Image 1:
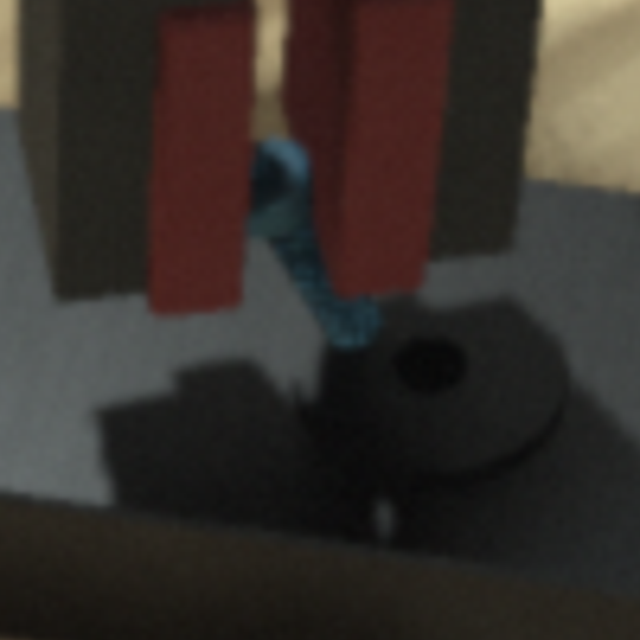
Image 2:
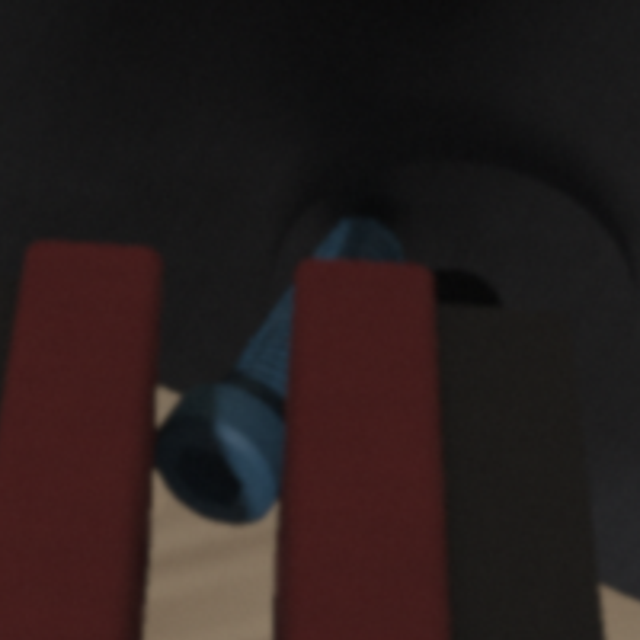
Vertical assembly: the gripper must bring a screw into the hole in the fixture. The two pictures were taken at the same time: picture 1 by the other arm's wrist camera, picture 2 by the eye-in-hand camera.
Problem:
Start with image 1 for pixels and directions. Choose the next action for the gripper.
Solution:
Tilt the screw's tail end 19° to the right and 6° away from the viewer, pivoting on its tip. Shift the screw 5 mm to the right and 3 mm toward the viewer. Then guide it straight in.
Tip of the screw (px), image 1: (353, 325)
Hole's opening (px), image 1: (429, 364)
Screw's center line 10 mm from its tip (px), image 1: (301, 242)
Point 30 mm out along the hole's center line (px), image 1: (429, 46)
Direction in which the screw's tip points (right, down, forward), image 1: [0.38, 0.59, 0.71]
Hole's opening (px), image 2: (451, 308)
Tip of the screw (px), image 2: (368, 249)
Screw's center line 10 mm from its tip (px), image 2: (282, 371)
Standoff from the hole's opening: 1 mm
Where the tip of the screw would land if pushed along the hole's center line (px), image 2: (369, 239)
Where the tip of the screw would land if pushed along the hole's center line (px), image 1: (353, 332)
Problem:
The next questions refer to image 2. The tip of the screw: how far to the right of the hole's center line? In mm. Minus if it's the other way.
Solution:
-4
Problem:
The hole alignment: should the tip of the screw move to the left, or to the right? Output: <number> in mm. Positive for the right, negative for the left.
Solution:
4
